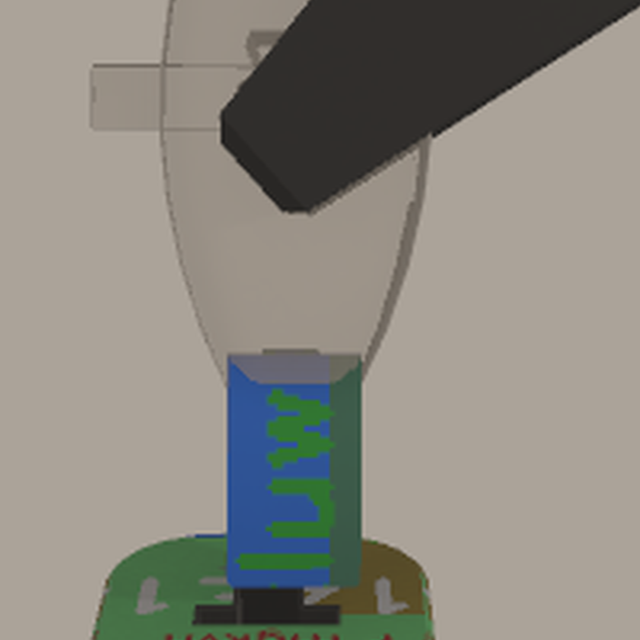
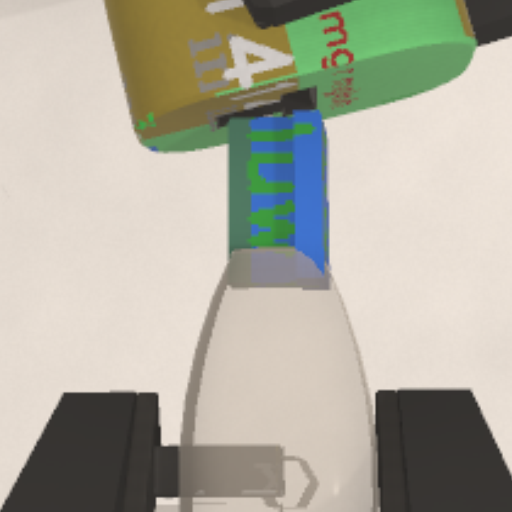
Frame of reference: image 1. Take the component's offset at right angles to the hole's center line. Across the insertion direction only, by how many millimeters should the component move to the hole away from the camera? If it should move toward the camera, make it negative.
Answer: +0.7 mm
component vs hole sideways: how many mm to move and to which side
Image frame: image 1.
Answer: 1.6 mm, left
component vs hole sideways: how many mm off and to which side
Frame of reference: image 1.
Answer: 1.6 mm, right
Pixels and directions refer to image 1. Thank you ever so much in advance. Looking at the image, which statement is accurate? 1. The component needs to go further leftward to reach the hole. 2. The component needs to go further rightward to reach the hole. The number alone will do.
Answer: 1
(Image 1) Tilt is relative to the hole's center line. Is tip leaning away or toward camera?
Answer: toward
